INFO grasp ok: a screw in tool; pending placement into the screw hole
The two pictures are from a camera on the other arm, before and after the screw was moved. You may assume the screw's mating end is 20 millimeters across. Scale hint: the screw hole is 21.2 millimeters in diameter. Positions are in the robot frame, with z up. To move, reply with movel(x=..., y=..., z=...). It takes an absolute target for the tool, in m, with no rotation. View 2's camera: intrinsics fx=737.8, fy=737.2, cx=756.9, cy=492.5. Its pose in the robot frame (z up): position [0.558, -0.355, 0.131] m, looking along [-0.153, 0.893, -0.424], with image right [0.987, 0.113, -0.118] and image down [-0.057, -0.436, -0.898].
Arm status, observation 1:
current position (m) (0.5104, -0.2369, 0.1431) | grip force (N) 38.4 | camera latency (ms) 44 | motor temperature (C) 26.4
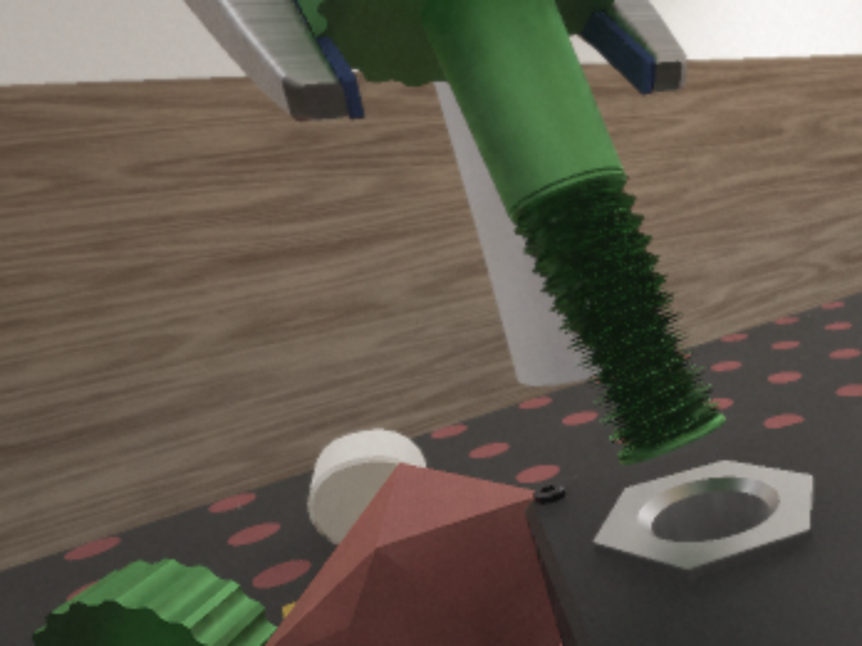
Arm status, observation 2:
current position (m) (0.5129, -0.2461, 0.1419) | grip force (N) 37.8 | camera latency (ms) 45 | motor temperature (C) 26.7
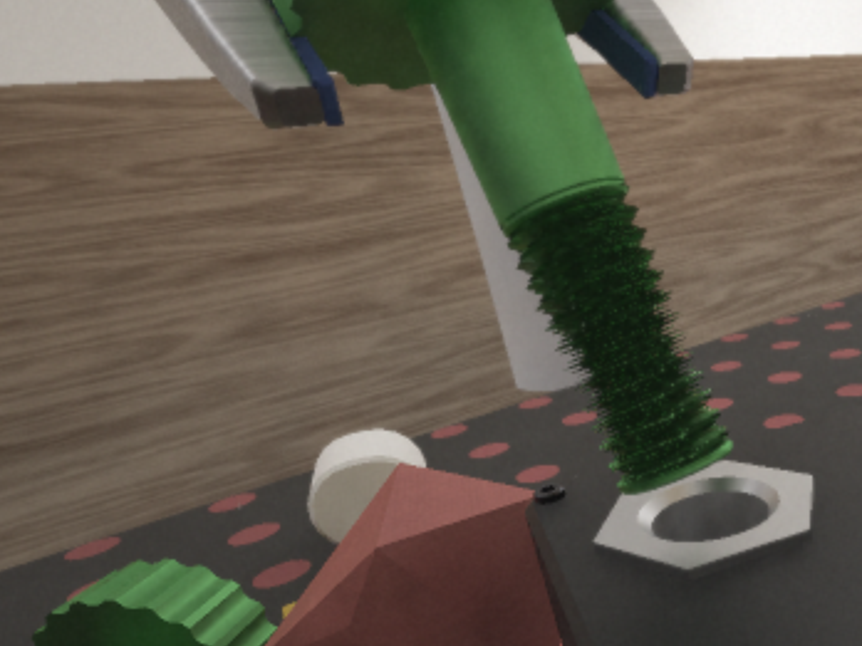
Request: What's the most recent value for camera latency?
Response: 45 ms
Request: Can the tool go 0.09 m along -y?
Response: movel(x=0.5129, y=-0.3361, z=0.1419)
